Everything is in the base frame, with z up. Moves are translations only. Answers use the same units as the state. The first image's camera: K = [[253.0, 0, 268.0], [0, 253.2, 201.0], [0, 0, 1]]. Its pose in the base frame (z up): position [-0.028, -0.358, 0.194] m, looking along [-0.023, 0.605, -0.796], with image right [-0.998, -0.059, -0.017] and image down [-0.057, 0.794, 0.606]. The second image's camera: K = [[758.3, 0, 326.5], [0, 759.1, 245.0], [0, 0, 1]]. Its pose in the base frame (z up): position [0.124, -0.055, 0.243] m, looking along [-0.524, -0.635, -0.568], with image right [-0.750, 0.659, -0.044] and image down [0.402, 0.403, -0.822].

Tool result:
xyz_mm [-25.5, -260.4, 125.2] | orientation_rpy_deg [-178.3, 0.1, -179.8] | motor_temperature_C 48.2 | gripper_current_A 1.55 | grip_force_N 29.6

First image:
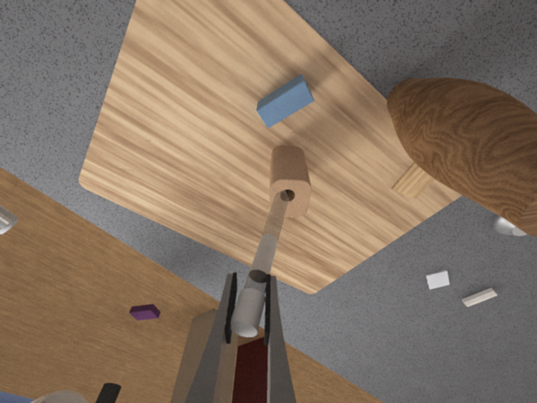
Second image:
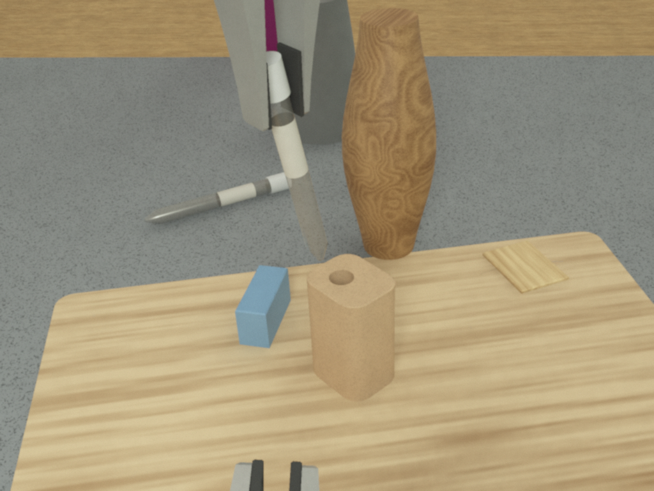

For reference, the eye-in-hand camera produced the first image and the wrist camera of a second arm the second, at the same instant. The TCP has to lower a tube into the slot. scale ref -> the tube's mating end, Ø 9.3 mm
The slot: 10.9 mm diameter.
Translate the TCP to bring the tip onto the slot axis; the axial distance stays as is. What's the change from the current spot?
[-3.9, 8.5, 0.0]

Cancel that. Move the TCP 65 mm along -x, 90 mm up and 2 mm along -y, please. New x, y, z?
[-90.5, -262.4, 215.2]

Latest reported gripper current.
1.55 A
